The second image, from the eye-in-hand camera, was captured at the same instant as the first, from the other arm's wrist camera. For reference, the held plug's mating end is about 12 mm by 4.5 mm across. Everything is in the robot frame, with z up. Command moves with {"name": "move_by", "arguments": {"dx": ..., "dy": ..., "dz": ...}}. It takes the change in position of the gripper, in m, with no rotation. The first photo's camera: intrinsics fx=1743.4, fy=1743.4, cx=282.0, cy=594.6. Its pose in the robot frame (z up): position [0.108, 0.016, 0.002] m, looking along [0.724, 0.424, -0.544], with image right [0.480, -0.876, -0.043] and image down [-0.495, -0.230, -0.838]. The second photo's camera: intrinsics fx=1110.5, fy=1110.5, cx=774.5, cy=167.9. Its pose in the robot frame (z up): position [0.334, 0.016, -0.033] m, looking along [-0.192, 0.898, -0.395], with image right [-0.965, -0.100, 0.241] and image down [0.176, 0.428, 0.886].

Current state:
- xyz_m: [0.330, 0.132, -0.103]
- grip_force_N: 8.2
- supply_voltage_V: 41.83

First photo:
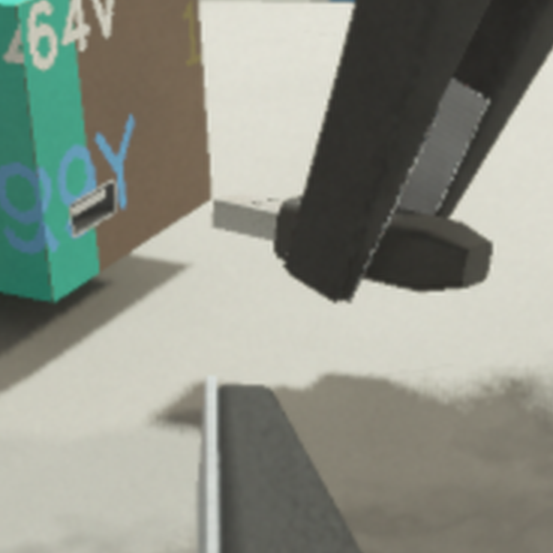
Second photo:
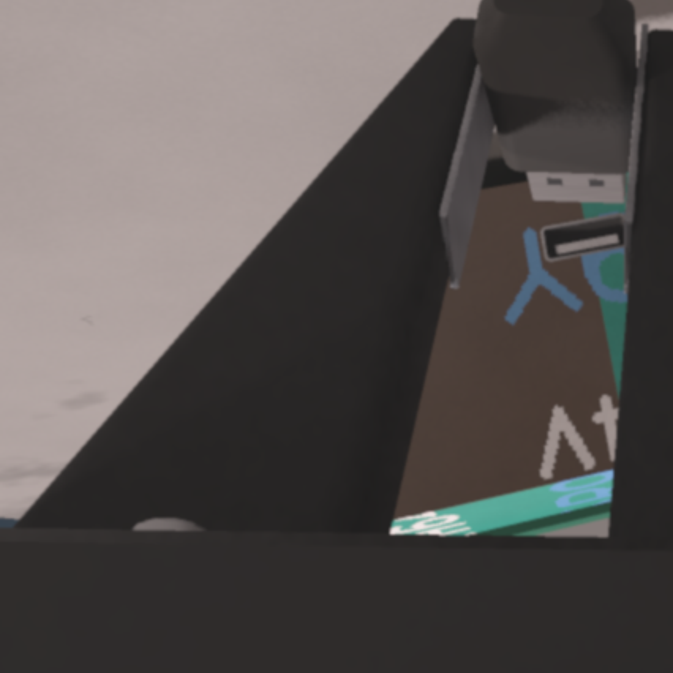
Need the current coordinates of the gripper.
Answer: [0.330, 0.132, -0.103]
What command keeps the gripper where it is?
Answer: {"name": "move_by", "arguments": {"dx": 0.000, "dy": 0.000, "dz": 0.000}}
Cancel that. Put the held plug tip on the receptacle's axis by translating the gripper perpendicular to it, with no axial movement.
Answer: {"name": "move_by", "arguments": {"dx": 0.000, "dy": 0.000, "dz": -0.004}}
